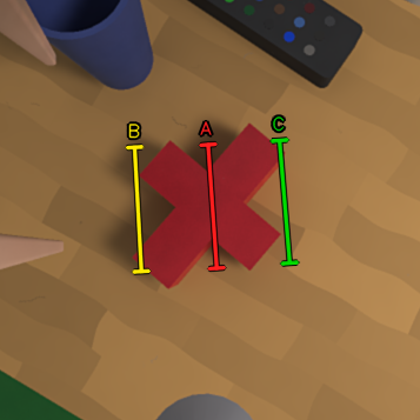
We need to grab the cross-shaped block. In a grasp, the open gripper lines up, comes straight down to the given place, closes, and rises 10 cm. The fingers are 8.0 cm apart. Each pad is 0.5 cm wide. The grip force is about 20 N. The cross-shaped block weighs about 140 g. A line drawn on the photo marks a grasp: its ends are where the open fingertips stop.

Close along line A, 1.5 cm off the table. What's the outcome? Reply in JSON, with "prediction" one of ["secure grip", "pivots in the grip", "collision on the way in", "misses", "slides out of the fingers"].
{"prediction": "secure grip"}
